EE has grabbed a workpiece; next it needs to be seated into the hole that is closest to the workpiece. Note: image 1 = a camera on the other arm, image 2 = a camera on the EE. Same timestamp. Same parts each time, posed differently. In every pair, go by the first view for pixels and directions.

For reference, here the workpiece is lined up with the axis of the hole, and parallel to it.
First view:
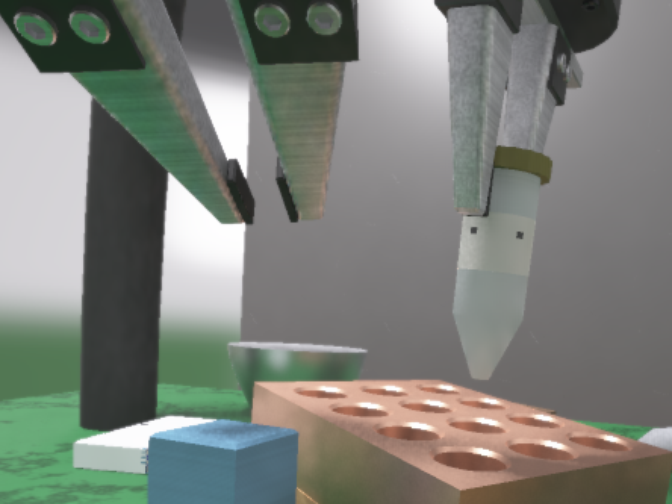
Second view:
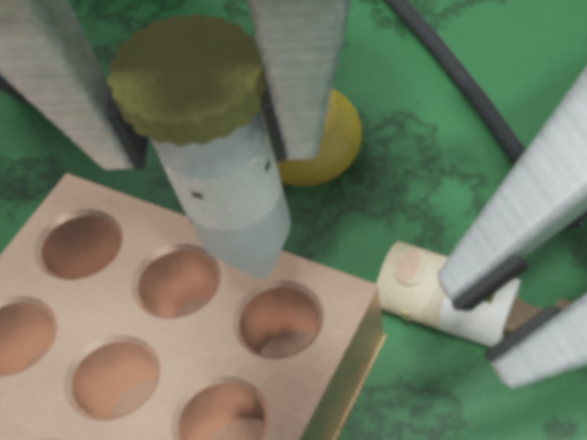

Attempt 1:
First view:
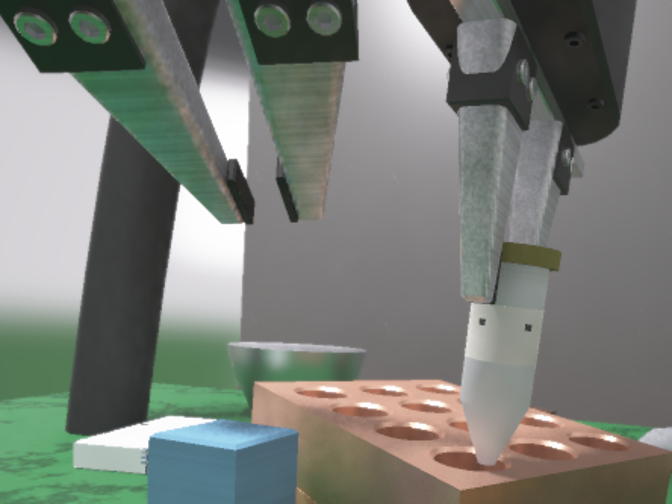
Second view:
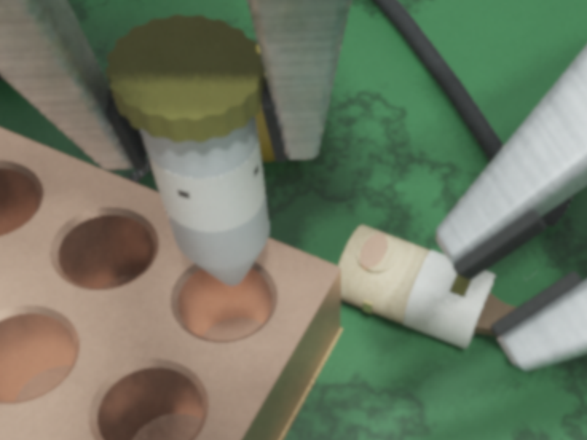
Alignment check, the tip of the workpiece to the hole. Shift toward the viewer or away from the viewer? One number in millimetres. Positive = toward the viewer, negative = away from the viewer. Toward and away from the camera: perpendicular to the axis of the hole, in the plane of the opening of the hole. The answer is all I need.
-3.4
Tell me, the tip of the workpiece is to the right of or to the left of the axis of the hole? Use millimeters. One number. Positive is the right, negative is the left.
5.0
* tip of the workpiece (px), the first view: [486, 462]

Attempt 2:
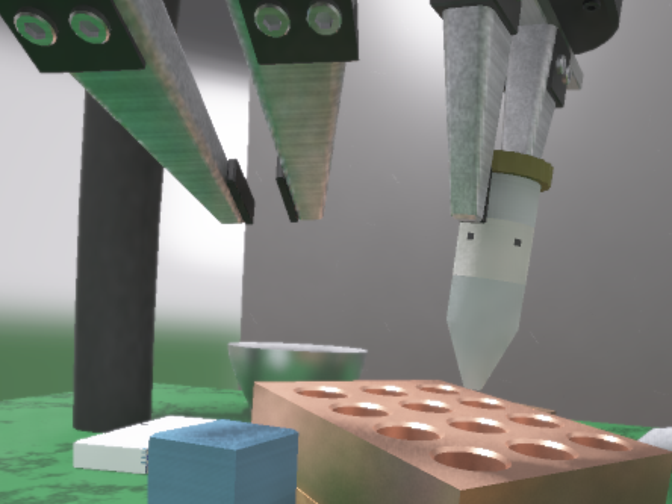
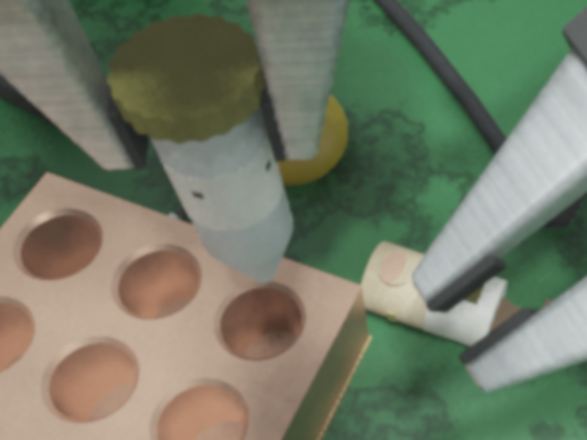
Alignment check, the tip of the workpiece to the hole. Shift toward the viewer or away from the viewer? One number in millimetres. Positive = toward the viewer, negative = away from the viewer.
-5.4
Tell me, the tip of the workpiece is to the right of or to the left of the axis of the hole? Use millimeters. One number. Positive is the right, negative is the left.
-1.8
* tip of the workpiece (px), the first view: [472, 388]

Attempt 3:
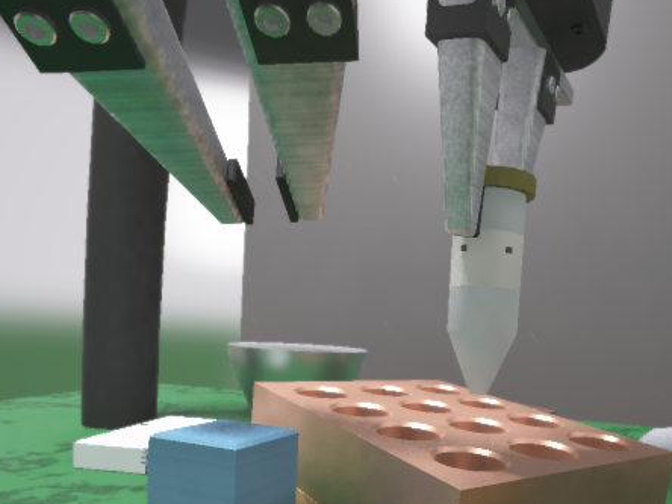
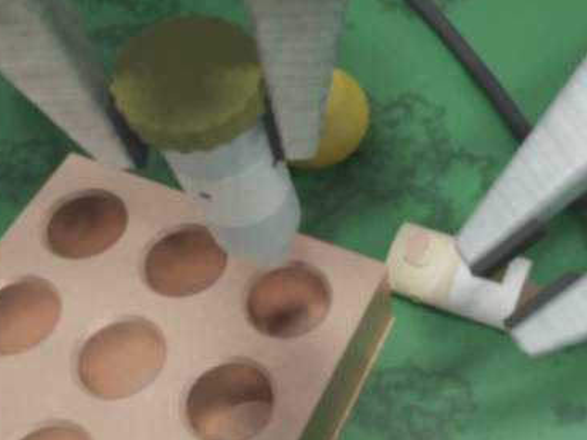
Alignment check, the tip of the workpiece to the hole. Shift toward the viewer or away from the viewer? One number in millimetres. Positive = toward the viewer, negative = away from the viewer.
-0.1
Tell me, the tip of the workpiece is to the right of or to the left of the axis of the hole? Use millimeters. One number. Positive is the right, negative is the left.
-0.1
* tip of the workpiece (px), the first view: [477, 394]

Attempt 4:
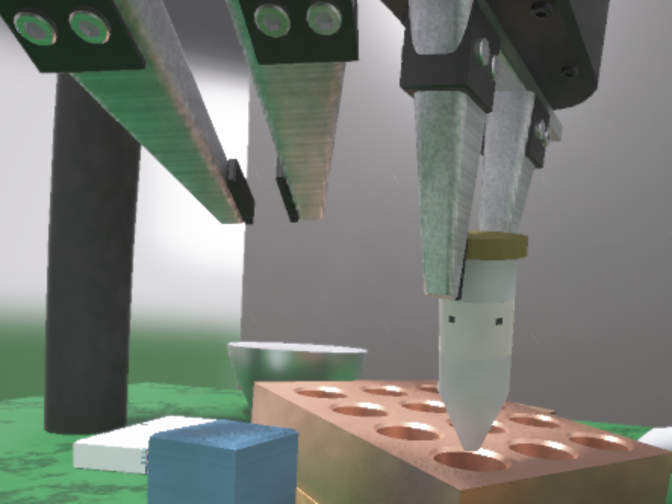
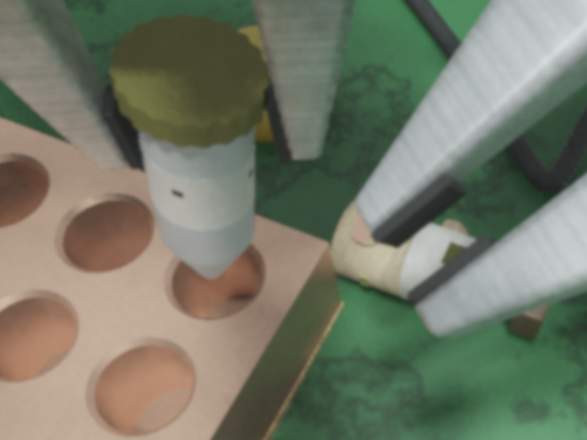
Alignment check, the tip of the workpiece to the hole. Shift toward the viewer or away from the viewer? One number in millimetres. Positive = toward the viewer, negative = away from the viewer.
0.3
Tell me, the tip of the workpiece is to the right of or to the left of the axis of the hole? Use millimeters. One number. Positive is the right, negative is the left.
-0.1
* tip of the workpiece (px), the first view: [471, 448]
